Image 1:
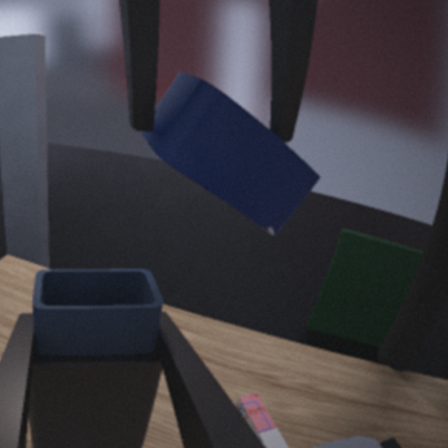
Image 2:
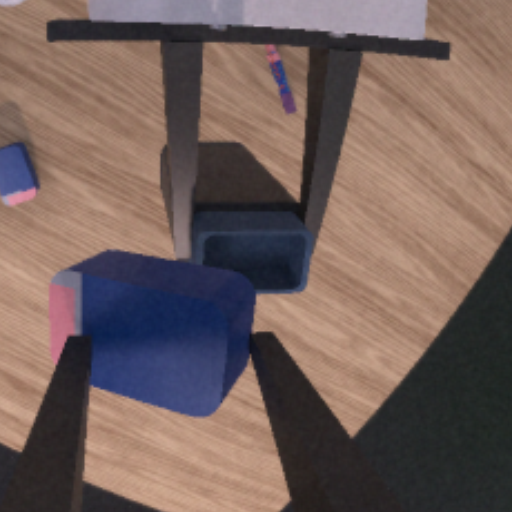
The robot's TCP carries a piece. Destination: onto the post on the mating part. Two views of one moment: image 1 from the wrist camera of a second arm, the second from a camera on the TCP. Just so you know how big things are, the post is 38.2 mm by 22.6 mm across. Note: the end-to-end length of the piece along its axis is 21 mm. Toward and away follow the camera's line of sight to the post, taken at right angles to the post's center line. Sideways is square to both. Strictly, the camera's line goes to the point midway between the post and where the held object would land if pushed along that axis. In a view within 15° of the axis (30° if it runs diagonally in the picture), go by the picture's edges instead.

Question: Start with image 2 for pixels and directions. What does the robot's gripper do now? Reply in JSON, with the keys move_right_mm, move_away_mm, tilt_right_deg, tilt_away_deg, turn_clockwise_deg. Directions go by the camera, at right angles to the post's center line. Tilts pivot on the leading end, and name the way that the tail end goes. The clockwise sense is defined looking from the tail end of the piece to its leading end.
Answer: {"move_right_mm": 27.3, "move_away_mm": 13.1, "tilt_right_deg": 24, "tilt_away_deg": 18, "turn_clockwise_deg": 0}
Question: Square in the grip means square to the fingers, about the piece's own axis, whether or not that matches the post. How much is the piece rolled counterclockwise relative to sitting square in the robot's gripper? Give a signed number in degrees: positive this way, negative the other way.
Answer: -2
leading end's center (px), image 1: [210, 182]
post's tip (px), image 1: [96, 287]
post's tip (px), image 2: [254, 263]
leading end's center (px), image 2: [169, 312]
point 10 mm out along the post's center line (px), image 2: [261, 277]
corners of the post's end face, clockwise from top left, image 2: [197, 231], [314, 230], [305, 292], [193, 296]
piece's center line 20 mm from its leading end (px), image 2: [131, 343]
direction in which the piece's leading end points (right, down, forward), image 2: [0.47, -0.16, 0.87]
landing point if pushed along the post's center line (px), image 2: [160, 256]
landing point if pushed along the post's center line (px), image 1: [192, 289]
